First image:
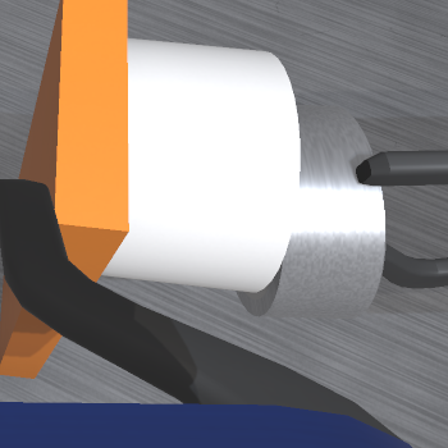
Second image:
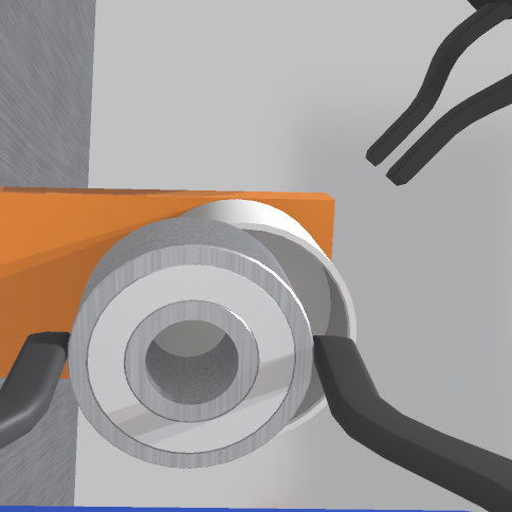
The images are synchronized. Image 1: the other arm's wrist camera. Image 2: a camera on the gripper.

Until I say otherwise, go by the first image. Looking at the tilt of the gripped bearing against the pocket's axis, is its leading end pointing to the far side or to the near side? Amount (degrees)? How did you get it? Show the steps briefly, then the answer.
Leading end at (247, 207)
10 mm back along its center line: (301, 208)
If it were straight, that would be at (300, 213)
The difference has a component of 0.5 px to the near side
At about 2.1 px/mm, that's 0.5 / 2.1 = 0.2 mm
Its tail end leans asin(0.2 / 10) = 1° that way, so its leading end points to the far side
=> Far side, 1°
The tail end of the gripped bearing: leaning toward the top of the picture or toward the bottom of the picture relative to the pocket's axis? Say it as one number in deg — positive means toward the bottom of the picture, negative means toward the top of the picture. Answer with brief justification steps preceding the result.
Leading end at (247, 207)
10 mm back along its center line: (301, 208)
If it were straight, that would be at (300, 213)
The difference has a component of 4.8 px toward the top of the picture
At about 5.29 px/mm, that's 4.8 / 5.29 = 0.9 mm
Its tail end leans asin(0.9 / 10) = 5° that way, so its leading end points toward the bottom of the picture
=> -5
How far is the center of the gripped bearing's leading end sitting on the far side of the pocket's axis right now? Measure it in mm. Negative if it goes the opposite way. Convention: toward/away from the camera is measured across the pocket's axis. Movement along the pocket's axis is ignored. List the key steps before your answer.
The first image: leading end at (247, 207), pocket at (252, 169)
The second image: leading end at (188, 320), pocket at (241, 335)
Let g be the gap along the axis, d the offset away from the first image's camera, and s the offset downward in the first image
s ≈ 7.3 mm
In the first image it looks -0.5 mm out along the axis: 0.95 g - 0.32 d + 0.01 s = -0.5
In the second image it looks -9.2 mm across the axis (right is positive): -0.98 d - 0.21 s = -9.2
Solving: g = 2.0 mm, d = 7.8 mm
=> +7.8
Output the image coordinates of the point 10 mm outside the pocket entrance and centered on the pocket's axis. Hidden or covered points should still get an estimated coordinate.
(308, 175)
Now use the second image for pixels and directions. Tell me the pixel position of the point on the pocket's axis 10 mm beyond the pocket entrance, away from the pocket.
(244, 356)
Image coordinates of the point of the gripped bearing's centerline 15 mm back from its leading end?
(191, 358)
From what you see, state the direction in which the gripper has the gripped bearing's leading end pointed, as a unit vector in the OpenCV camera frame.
[-0.06, -0.27, 0.96]
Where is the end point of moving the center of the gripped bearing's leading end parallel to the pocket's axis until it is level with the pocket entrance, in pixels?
(188, 316)
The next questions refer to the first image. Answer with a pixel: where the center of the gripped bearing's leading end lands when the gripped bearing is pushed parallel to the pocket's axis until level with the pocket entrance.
(237, 206)
